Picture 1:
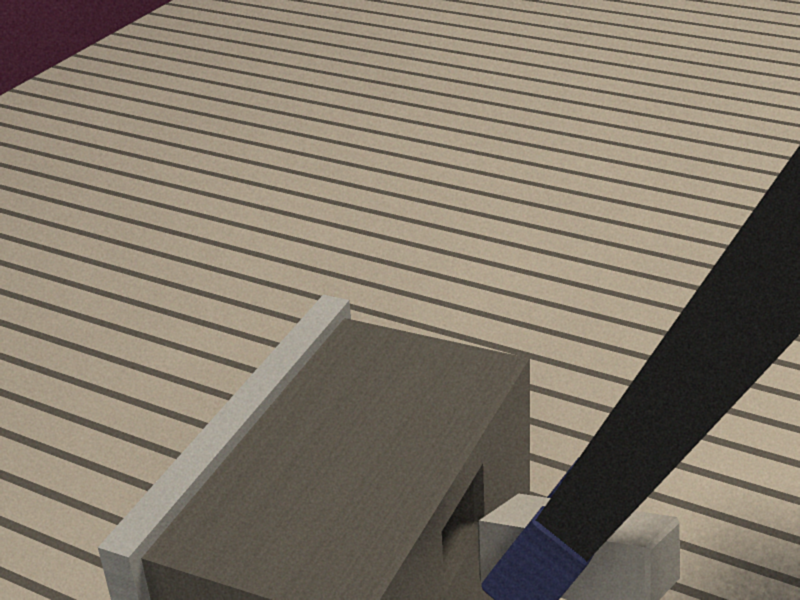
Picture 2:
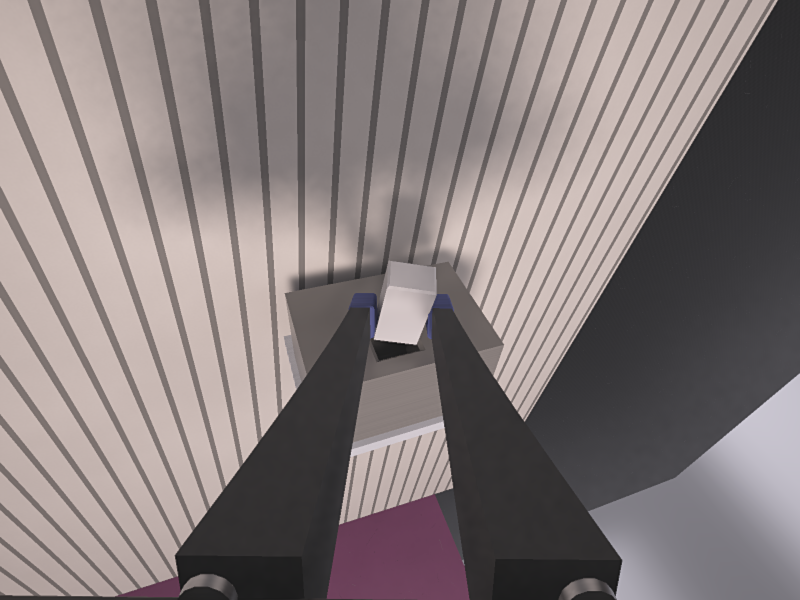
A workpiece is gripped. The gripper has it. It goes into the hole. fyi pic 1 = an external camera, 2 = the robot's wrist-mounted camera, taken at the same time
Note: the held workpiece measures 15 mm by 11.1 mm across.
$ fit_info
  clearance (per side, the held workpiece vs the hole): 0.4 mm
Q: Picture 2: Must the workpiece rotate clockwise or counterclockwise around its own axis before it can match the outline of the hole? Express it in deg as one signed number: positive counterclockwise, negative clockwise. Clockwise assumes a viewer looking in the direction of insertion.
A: 21
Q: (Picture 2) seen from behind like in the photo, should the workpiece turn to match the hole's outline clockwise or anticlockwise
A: anticlockwise
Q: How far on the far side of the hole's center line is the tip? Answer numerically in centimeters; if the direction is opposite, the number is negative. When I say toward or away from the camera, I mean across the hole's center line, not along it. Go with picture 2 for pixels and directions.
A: 0.0
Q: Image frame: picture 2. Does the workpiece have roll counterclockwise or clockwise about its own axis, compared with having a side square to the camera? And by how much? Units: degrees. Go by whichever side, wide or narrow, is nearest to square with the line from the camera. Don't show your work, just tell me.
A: 13° counterclockwise
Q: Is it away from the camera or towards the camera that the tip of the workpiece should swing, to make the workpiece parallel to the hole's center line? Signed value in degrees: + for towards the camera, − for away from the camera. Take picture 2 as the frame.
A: 9
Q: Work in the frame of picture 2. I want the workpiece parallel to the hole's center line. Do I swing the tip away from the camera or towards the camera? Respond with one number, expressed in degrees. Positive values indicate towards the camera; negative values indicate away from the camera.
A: 9
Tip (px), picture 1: [496, 536]
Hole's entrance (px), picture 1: [464, 527]
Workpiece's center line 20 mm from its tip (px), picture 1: [604, 554]
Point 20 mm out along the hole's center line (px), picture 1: [573, 557]
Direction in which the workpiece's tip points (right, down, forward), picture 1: [-0.86, -0.06, 0.51]
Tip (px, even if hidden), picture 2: [395, 329]
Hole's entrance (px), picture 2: [394, 340]
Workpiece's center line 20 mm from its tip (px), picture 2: [406, 296]
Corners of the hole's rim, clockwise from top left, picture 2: [368, 334], [408, 324], [420, 347], [379, 358]
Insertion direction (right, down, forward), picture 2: [-0.07, 0.71, 0.70]
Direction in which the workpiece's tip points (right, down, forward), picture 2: [-0.18, 0.58, 0.79]
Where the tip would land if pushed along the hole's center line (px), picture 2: [394, 340]
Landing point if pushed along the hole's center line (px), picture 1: [464, 527]
